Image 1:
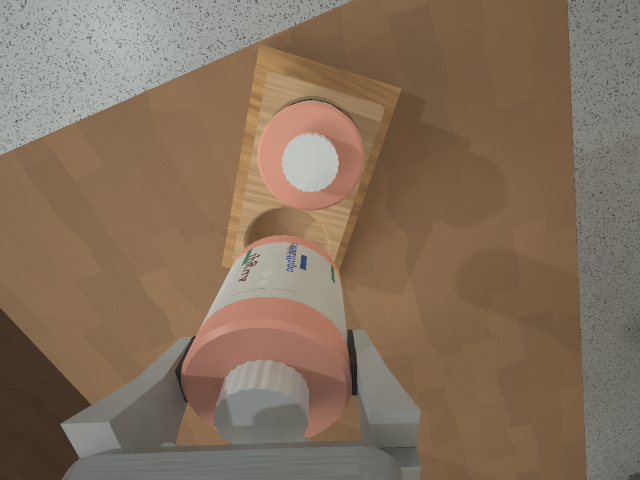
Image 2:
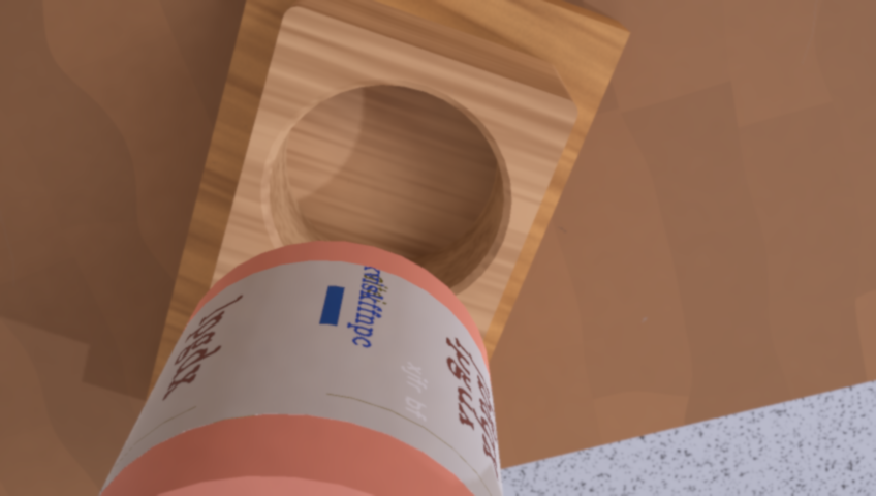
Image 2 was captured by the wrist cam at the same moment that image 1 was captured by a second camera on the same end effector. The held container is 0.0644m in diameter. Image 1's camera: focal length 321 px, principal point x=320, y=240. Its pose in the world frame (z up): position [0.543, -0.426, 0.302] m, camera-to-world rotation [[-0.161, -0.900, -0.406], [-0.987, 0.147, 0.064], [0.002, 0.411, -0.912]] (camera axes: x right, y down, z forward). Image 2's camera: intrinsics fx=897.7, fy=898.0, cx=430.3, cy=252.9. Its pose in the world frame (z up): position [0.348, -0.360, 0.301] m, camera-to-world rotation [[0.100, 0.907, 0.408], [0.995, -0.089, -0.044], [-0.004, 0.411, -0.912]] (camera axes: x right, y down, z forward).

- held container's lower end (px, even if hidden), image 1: x=285, y=284
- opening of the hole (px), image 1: x=287, y=247
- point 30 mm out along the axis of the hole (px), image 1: x=283, y=265
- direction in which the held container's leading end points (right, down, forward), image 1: [0.00, -0.41, 0.91]
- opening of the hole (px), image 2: x=386, y=203
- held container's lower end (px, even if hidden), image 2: x=335, y=377
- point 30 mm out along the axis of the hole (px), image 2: x=380, y=246
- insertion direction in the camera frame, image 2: [0.00, -0.41, 0.91]
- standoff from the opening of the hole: 73.5 mm
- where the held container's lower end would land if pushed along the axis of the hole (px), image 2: x=361, y=238
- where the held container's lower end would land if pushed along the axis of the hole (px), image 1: x=294, y=234
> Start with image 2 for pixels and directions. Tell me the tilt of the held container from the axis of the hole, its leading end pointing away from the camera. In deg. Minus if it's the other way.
0.0
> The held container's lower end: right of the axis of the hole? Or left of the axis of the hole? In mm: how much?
5.3 mm left
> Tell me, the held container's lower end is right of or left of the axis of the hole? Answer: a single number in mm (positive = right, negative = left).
-5.3
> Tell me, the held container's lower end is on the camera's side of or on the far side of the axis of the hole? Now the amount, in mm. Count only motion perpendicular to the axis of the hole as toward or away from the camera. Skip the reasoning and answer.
11.9 mm to the far side
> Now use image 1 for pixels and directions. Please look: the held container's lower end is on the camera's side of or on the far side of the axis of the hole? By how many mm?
12.3 mm to the camera's side
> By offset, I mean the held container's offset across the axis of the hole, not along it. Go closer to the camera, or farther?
Farther.
